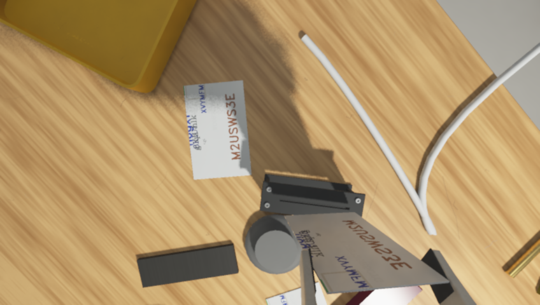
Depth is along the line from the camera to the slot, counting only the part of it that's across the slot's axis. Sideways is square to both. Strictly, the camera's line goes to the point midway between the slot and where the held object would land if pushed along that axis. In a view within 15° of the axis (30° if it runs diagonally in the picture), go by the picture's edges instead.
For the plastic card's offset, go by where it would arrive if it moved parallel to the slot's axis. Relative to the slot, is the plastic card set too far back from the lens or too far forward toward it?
Too far back from the lens, 5.2 mm.

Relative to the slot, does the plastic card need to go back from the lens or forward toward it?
Forward toward the lens, 5.2 mm.

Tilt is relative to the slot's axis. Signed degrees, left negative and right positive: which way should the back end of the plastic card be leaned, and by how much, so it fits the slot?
-7°

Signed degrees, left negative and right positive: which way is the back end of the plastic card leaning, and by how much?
+7°

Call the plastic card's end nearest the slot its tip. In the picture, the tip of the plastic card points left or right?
left

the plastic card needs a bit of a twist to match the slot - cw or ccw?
cw

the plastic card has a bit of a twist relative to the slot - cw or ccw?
ccw

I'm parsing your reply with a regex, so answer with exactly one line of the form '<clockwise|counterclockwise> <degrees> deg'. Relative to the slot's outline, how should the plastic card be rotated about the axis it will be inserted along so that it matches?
clockwise 7 deg

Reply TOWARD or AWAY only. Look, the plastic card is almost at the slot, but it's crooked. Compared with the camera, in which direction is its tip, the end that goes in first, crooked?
TOWARD
